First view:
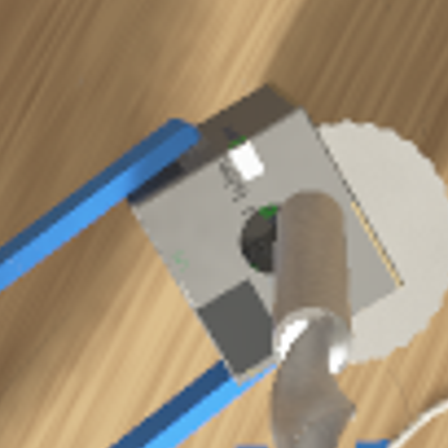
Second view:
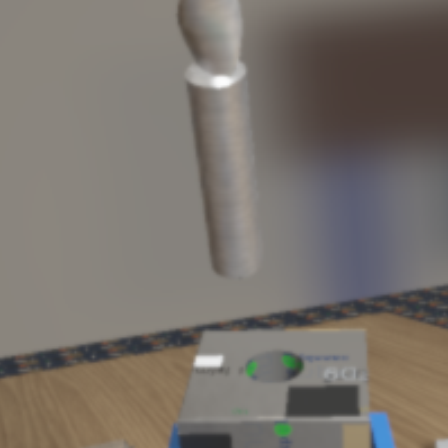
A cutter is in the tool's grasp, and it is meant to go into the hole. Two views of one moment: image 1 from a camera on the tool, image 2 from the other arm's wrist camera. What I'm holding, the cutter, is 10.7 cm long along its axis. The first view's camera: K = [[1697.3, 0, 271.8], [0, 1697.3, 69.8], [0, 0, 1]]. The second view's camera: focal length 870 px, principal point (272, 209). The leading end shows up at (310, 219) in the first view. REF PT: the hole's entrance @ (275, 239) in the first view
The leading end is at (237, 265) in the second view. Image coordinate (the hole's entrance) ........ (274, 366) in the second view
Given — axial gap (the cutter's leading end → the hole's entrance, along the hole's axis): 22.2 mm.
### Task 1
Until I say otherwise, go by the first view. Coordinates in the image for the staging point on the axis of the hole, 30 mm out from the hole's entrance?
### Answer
(312, 284)
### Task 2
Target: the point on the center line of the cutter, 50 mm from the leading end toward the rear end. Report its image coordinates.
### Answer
(312, 354)
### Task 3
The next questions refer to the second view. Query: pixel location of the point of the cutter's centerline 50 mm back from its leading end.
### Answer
(213, 57)
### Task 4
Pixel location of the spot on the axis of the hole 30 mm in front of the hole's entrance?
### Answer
(265, 242)
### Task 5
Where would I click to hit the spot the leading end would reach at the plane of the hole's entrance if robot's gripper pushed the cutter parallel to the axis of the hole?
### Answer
(245, 353)
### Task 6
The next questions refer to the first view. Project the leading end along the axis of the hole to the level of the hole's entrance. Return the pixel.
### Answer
(283, 191)
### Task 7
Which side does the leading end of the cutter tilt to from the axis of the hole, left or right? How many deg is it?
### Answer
right, 12°
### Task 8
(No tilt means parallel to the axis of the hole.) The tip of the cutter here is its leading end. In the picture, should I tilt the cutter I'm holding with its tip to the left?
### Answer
Yes
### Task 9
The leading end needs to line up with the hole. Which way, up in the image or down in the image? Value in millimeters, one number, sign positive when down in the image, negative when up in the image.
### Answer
9
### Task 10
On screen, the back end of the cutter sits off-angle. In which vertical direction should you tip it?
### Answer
Up
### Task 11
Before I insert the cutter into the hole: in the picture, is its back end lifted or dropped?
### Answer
Dropped
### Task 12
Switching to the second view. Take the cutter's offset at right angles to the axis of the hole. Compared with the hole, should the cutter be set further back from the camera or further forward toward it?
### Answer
Further forward
